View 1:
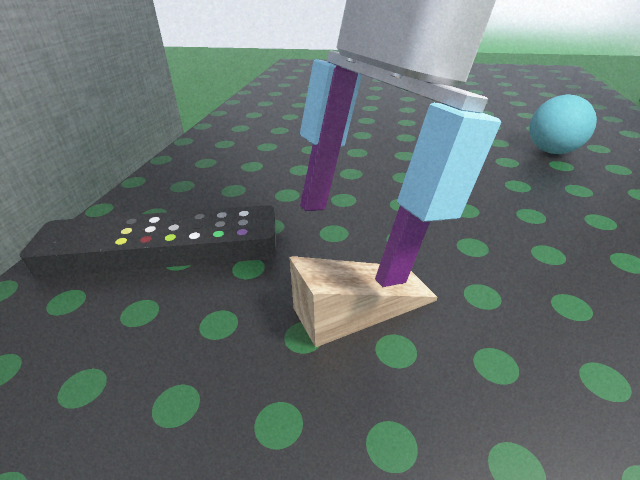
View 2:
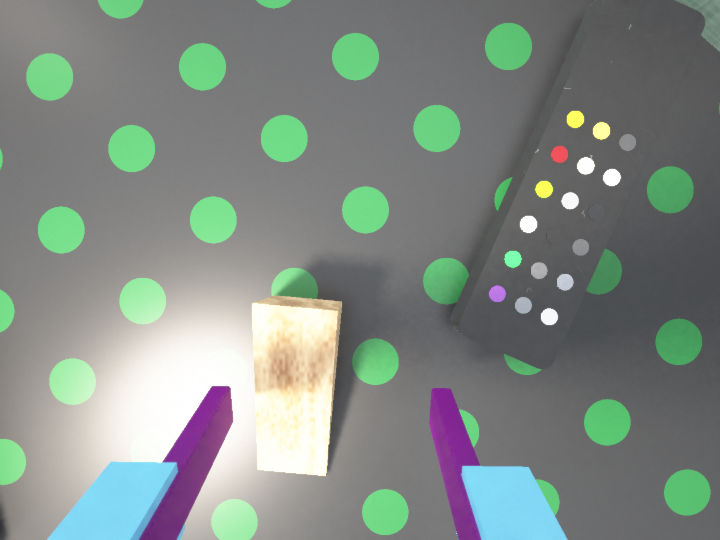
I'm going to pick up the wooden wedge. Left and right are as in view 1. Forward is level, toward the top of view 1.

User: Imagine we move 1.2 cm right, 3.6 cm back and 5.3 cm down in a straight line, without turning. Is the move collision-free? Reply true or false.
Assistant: false
